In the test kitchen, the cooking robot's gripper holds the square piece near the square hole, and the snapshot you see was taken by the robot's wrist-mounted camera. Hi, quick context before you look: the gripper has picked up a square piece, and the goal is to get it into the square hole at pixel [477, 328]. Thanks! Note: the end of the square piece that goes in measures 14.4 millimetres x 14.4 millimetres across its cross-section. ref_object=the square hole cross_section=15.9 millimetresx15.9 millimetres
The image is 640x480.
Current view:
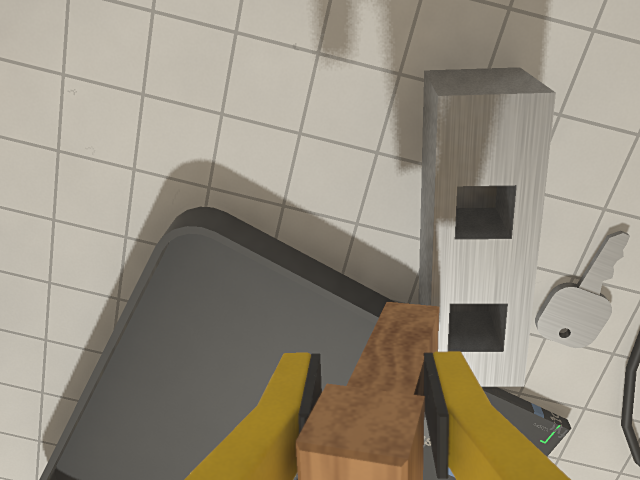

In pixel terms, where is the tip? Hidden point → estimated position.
[412, 326]
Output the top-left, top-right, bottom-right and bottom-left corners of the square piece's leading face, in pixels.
[389, 303], [436, 307], [435, 350], [389, 345]
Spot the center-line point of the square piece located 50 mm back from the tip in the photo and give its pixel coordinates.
[374, 433]
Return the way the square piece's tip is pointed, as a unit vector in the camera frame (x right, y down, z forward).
[0.29, -0.32, 0.90]
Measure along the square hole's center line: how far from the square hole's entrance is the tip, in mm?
3.2 mm
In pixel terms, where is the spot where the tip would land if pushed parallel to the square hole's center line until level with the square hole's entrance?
[412, 320]
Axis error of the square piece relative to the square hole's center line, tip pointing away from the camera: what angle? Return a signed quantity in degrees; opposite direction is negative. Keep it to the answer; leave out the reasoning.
8
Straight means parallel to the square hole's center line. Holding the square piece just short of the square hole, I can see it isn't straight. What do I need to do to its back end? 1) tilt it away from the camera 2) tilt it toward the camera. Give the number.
1
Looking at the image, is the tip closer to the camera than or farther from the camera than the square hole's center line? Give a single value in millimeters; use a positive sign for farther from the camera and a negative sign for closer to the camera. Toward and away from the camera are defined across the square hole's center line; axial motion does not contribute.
-6.5
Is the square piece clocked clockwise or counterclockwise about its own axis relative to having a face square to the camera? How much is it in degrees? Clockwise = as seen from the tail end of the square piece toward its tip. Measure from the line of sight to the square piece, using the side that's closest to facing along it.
Counterclockwise, 17 deg
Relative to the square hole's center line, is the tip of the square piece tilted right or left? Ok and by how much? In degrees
Right, 12 deg
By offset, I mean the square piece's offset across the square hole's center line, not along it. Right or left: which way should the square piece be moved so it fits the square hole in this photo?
right
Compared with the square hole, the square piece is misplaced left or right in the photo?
Left
